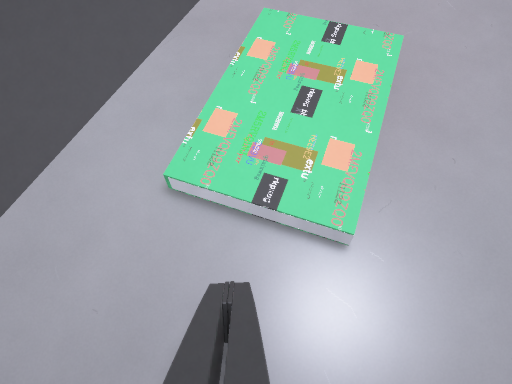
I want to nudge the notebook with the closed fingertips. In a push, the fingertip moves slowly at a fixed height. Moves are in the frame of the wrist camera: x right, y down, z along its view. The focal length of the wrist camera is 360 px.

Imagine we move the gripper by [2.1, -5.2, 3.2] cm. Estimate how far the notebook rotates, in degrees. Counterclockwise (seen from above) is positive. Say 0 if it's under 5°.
0
